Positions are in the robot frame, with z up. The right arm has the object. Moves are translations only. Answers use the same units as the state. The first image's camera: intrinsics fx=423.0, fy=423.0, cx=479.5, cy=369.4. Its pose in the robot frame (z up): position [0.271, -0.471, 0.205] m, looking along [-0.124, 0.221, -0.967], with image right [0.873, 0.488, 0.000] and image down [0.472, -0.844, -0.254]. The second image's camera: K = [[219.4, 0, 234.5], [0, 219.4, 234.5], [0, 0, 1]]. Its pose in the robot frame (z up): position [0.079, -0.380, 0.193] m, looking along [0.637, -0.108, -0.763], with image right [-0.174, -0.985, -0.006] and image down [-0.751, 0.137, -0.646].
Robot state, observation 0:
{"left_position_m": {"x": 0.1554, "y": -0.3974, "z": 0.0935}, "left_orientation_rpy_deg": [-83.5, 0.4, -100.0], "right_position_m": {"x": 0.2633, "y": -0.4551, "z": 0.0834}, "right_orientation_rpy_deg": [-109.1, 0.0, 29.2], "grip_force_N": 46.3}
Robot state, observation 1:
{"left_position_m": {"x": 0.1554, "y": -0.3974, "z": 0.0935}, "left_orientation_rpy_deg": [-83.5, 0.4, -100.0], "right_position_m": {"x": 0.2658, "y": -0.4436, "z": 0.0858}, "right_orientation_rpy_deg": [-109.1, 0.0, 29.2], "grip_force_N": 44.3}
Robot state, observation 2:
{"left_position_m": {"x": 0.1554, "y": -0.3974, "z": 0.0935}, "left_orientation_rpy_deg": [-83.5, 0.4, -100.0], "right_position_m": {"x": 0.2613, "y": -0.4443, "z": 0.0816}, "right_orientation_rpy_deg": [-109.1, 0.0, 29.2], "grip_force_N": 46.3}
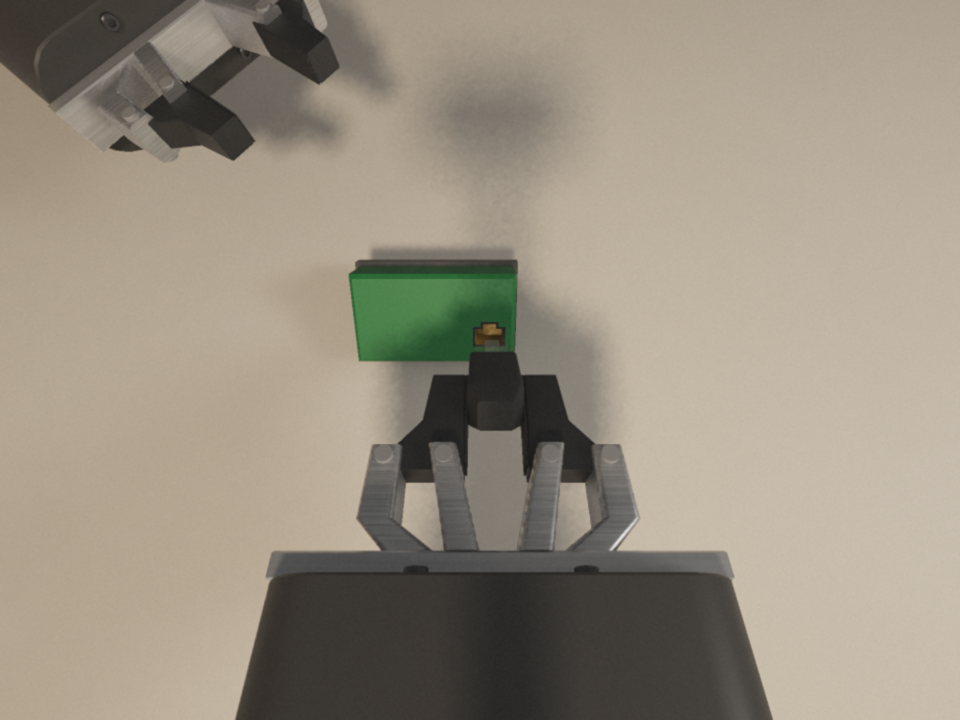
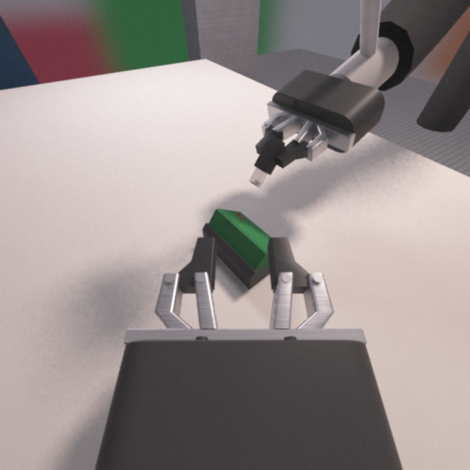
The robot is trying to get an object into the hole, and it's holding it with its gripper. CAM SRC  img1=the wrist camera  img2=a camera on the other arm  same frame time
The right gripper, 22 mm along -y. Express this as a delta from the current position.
{"x": 0.0000, "y": -0.0220, "z": 0.0000}
